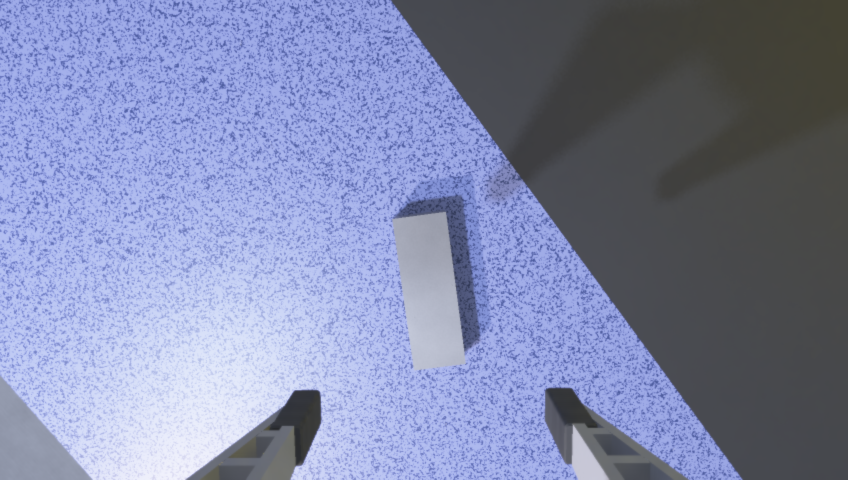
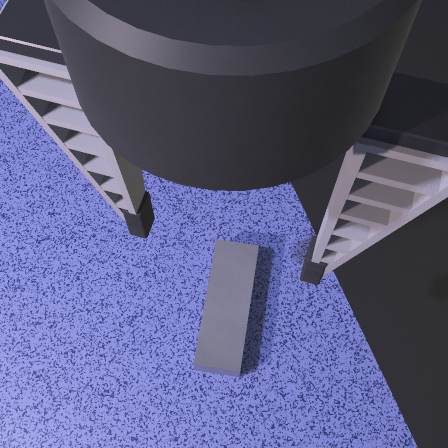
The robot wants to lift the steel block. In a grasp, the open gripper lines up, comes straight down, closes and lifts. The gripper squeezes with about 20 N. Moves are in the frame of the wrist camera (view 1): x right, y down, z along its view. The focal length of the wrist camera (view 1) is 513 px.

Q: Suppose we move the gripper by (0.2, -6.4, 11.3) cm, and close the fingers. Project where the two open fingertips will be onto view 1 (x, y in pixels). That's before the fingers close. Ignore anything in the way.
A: (366, 219) and (498, 218)

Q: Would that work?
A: Yes
